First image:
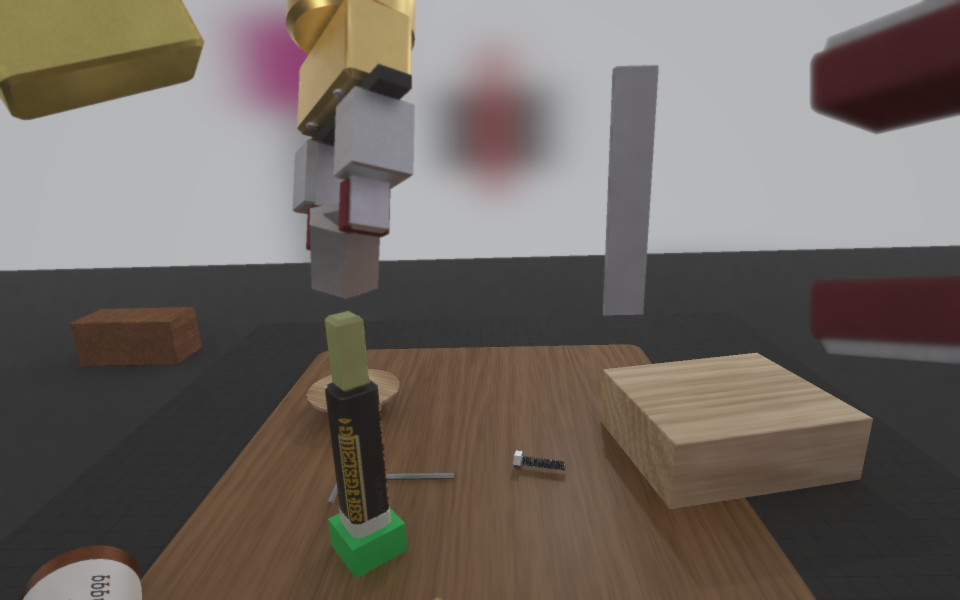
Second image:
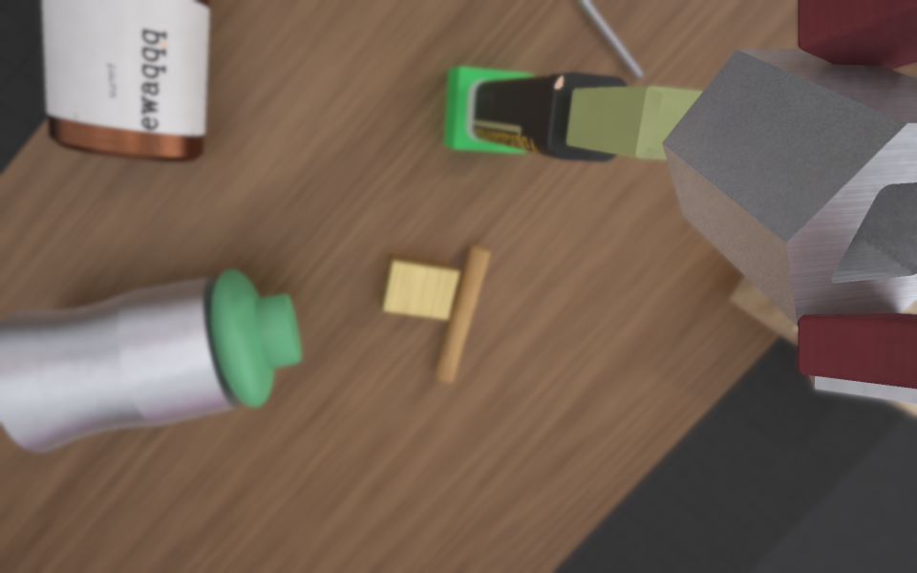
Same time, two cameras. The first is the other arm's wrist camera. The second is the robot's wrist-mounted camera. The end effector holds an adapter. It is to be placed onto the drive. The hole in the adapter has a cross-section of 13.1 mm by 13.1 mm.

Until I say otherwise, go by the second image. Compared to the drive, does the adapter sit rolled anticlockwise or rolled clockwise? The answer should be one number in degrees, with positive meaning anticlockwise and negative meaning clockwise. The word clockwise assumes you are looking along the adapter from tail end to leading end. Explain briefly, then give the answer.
Across its leading end, its midline runs from [722, 212] to [783, 48]
Matched to the drive, that would run from [714, 212] to [792, 48]
So it's rolled about 7° anticlockwise
Answer: 7

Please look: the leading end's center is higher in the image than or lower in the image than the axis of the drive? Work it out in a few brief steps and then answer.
Leading end at [750, 138], drive at [677, 125]
Gap along the axis ≈ 15.9 mm
Pushed straight on, it lands at [685, 132]
Its miss has a component of 6.2 px toward the bottom of the picture
Scale that way ≈ 5.81 px/mm
Offset = 6.2 / 5.81 = 1.1 mm
Answer: lower

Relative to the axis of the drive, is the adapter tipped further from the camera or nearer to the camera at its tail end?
nearer

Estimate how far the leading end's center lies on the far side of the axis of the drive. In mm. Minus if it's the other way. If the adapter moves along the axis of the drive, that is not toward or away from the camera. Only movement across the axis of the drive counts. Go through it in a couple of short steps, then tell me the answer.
The second image: leading end at [750, 138], drive at [677, 125]
The first image: leading end at [344, 279], drive at [343, 315]
Let g be the gap along the axis, d the offset away from the second image's camera, and s the offset downward in the second image
s ≈ 1.1 mm
In the second image it looks 10.9 mm out along the axis: 0.59 g + 0.81 d - 0.01 s = 10.9
In the first image it looks 15.1 mm out along the axis: 0.95 g + 0.12 d - 0.28 s = 15.1
Solving: g = 16.0 mm, d = 1.8 mm
Answer: 1.8

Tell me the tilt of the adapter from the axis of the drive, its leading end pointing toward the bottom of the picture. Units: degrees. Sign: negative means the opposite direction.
-18

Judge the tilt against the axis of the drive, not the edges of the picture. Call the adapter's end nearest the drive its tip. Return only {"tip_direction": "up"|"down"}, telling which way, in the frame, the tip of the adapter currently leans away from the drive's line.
{"tip_direction": "up"}
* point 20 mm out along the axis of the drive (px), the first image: [338, 270]
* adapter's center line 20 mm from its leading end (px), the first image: [344, 237]
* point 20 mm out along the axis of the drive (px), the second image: [762, 131]
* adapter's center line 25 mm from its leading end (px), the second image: [876, 217]
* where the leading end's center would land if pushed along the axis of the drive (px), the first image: [348, 315]
